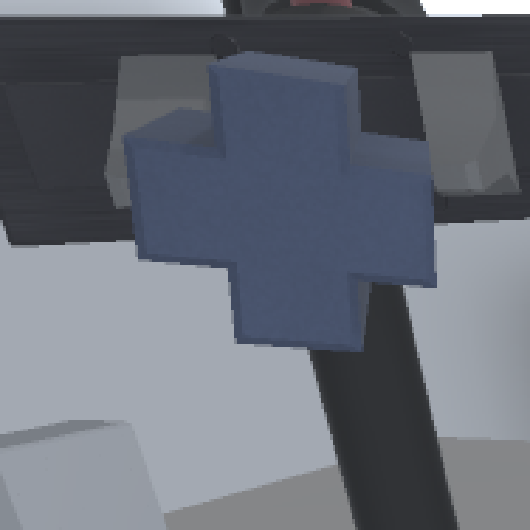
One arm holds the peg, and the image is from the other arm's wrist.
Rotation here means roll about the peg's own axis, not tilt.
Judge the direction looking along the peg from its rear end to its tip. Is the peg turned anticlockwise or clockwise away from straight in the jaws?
Anticlockwise
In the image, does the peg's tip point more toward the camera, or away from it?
Toward
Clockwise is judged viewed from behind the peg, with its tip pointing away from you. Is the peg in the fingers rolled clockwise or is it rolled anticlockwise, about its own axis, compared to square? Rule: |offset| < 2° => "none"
Anticlockwise
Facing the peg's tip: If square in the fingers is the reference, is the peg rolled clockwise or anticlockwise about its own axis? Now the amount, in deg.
Clockwise, 10°
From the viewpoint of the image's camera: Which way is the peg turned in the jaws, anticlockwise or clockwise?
Clockwise
